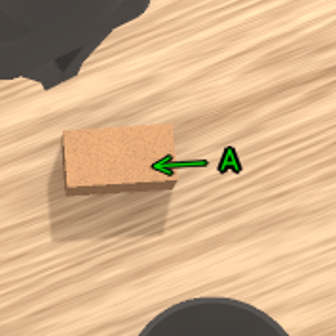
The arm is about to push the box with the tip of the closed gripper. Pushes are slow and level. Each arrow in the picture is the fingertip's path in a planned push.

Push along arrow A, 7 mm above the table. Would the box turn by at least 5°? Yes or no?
No
